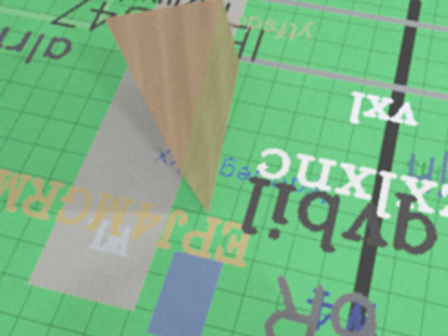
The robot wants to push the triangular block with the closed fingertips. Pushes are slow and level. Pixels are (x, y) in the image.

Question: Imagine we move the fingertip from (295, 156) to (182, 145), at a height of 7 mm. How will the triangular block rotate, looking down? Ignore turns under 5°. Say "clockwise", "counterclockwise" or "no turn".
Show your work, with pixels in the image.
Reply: In the image, it goes mostly left.
The center of mass is at (184, 88). Projected to the push's height, it's at (192, 106).
The push's line passes below the center of mass.
Pushing left, below the center of mass, turns it clockwise.
Answer: clockwise
